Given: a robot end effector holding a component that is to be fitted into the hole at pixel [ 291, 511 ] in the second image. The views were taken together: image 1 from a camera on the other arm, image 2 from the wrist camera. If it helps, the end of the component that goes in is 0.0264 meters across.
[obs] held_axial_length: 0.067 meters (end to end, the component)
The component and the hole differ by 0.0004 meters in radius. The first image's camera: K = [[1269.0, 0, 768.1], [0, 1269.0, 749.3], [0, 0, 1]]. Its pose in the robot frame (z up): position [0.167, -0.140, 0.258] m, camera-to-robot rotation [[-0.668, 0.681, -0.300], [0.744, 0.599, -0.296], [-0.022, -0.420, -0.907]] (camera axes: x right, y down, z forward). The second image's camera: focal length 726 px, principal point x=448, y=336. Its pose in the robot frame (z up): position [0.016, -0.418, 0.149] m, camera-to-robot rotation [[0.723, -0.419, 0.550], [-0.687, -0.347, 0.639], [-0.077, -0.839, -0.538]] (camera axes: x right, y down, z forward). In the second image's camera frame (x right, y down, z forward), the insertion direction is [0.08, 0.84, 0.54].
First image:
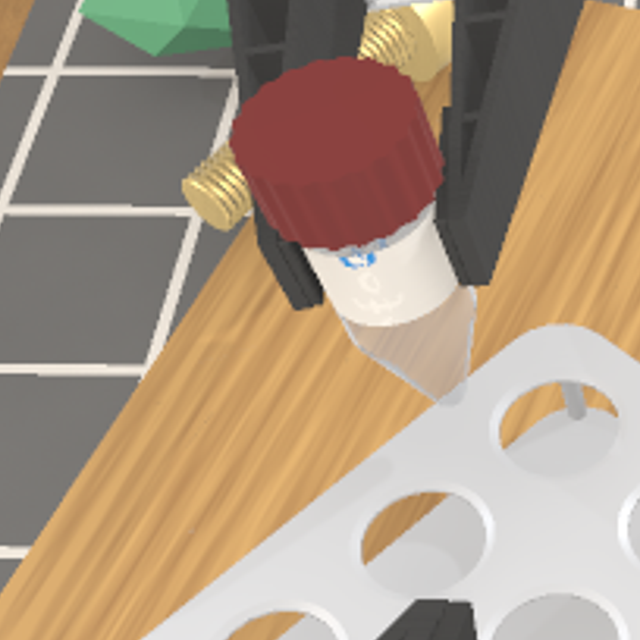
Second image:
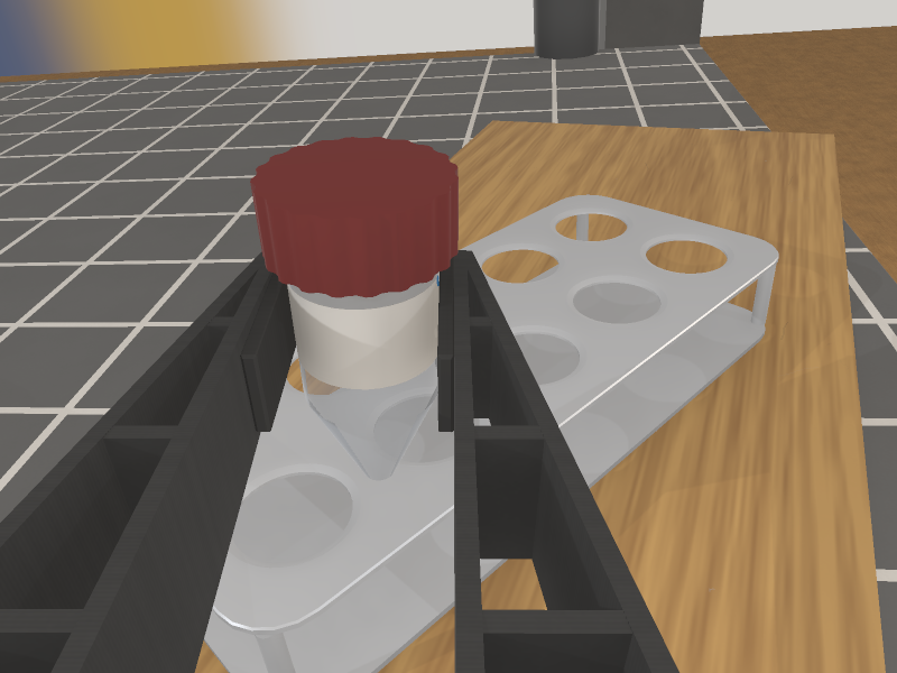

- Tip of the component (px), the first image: x=450, y=395
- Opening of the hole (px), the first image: x=558, y=424
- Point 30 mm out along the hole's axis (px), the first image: x=532, y=328
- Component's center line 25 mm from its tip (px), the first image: x=409, y=306
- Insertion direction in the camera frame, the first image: [0.02, 0.42, 0.91]
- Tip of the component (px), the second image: x=379, y=469
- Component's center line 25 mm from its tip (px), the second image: x=372, y=377
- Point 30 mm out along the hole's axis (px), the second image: x=262, y=405
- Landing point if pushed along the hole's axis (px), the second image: x=386, y=508
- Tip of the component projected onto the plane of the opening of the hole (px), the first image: x=463, y=430
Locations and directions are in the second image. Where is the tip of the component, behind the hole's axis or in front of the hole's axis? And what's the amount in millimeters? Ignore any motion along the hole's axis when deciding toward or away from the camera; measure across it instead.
In front, 6.5 mm
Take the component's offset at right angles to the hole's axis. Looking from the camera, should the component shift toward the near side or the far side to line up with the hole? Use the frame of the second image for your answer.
Far side
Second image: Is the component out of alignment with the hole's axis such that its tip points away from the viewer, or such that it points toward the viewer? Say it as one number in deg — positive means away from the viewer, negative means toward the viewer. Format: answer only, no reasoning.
4
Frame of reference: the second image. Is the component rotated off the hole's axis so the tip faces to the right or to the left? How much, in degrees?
Left, 3°
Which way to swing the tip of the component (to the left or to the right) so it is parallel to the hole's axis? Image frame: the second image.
Right
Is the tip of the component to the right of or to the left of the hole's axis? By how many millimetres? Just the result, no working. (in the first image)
Left, 20.5 mm
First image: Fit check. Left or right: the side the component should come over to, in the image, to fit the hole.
Right
